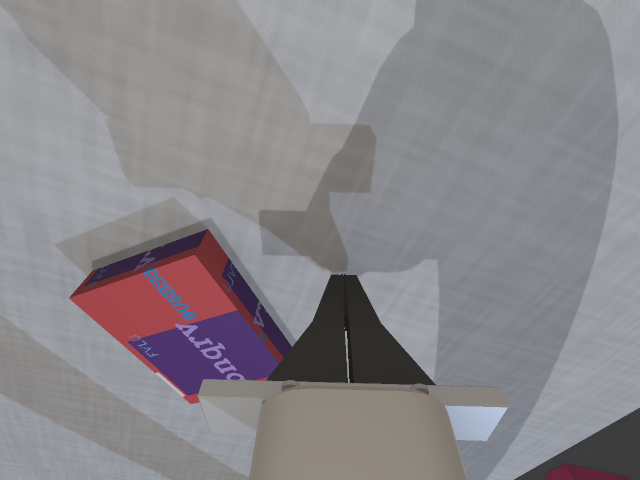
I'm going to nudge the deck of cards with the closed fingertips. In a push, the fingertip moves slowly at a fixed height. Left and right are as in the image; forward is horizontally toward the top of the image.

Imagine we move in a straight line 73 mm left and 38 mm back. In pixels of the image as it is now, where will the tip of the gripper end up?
[194, 336]

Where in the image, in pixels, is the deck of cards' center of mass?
[198, 329]

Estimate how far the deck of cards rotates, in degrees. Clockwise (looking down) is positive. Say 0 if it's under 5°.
24

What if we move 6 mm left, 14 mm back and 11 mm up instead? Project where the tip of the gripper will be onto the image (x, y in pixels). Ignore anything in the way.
[329, 322]

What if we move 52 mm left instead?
[224, 279]
